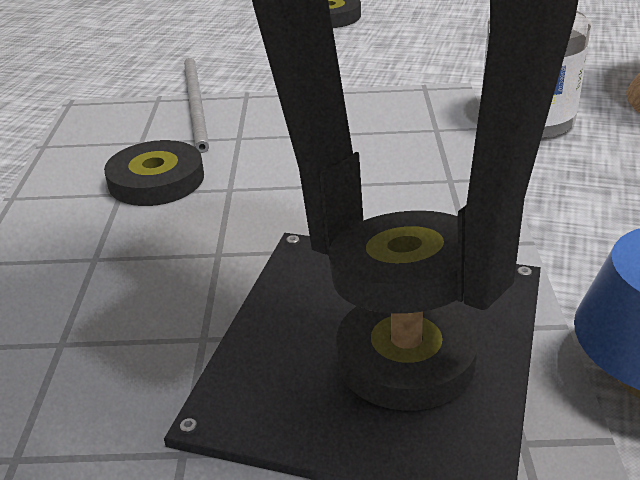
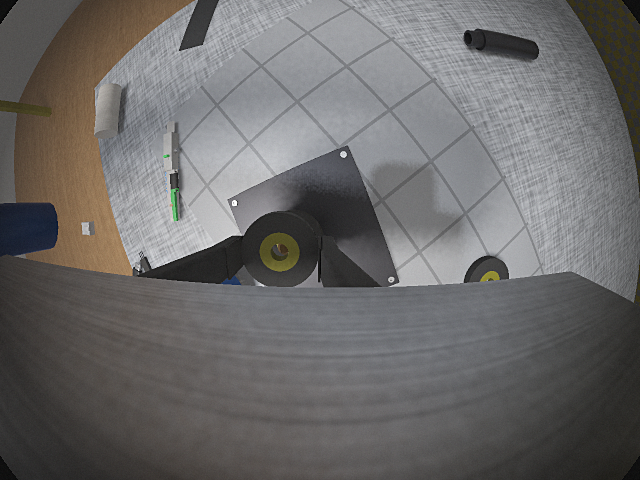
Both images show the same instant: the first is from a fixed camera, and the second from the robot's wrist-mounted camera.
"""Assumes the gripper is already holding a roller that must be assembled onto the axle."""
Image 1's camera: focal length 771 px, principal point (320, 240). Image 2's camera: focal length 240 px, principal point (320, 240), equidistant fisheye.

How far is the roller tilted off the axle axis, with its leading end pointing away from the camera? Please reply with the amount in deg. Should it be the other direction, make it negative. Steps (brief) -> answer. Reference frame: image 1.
Leading end at (407, 273)
10 mm back along its center line: (404, 243)
If it were straight, that would be at (408, 245)
The difference has a component of 2.7 px away from the camera
At about 2.05 px/mm, that's 2.7 / 2.05 = 1.3 mm
Its rear end leans asin(1.3 / 10) = 7° that way, so its leading end points toward the camera
So: -7

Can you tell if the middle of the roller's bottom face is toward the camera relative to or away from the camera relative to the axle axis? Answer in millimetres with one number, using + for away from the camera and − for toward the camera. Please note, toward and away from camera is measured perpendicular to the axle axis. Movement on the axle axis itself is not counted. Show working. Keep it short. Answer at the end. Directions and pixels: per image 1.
Image 1: leading end at (407, 273), axle at (407, 286)
Image 2: leading end at (280, 247), axle at (284, 248)
Let g be the gap along the axis, d the offset away from image 1's camera, and s the offset to the right in image 1
s ≈ -0.1 mm
In image 1 it looks 3.6 mm out along the axis: 0.78 g + 0.62 d = 3.6
In image 2 it looks -1.4 mm across the axis (down is positive): 0.99 d - 0.14 s = -1.4
Solving: g = 5.8 mm, d = -1.4 mm
So: -1.4

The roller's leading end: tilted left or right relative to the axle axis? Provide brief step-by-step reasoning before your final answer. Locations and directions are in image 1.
Leading end at (407, 273)
10 mm back along its center line: (404, 243)
If it were straight, that would be at (408, 245)
The difference has a component of 4.0 px left
At about 3.56 px/mm, that's 4.0 / 3.56 = 1.1 mm
Its rear end leans asin(1.1 / 10) = 6° that way, so its leading end points right
So: right
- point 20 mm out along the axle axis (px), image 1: (409, 230)
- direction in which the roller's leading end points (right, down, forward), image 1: [0.14, 0.88, 0.45]
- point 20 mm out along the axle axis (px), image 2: (275, 255)
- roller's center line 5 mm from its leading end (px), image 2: (280, 250)
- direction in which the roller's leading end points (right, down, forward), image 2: [-0.07, -0.22, 0.97]
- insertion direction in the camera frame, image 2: [0.10, -0.18, 0.98]
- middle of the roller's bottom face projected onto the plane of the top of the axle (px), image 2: (283, 245)
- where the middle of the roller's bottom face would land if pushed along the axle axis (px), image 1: (407, 289)
